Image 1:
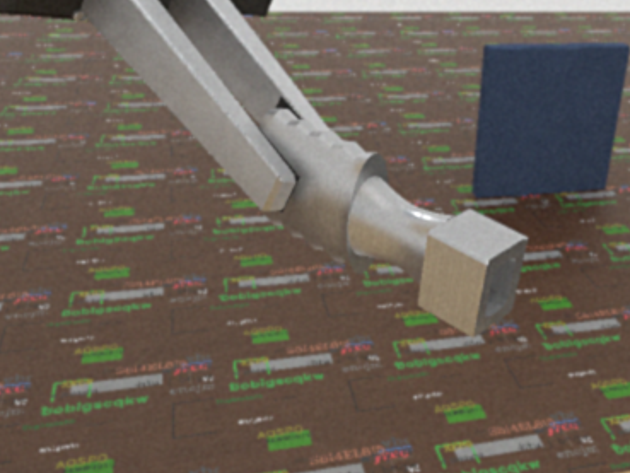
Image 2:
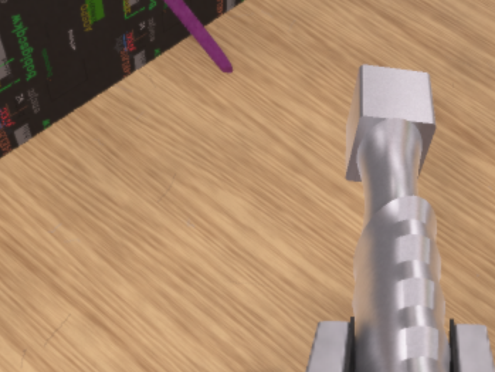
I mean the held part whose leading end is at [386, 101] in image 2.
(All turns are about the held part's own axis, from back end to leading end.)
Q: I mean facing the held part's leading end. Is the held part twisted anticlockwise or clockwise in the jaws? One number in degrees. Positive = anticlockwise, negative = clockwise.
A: 12
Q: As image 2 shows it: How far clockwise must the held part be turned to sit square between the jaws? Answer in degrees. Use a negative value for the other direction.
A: -12
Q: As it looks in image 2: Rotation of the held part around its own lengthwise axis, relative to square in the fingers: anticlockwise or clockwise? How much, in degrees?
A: Clockwise, 12 degrees
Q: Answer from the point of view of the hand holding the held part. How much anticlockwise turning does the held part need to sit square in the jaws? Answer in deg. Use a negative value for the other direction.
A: 12
